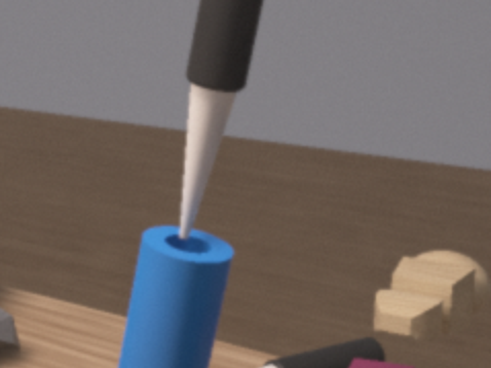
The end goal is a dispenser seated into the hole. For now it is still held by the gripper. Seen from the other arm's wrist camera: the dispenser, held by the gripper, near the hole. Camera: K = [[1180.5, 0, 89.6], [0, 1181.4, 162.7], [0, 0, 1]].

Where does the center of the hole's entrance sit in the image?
(187, 243)

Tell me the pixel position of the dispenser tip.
(184, 237)

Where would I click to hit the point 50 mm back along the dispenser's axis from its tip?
(223, 38)

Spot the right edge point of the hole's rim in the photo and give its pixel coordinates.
(211, 248)

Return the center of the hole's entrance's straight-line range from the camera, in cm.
28.8 cm

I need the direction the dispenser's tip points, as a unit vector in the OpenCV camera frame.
[-0.16, 0.94, 0.29]

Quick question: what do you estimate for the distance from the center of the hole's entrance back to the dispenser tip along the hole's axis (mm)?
0.2 mm

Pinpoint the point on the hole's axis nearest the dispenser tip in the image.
(188, 243)

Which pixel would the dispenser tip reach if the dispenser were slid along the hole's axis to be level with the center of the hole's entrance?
(184, 237)

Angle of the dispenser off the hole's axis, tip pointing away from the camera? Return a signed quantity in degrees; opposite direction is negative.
0.0

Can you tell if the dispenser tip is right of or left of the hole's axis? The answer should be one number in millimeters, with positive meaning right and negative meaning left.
-1.2

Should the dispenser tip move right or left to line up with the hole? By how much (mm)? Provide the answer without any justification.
right, 1.2 mm

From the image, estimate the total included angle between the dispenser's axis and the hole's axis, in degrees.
0.0°
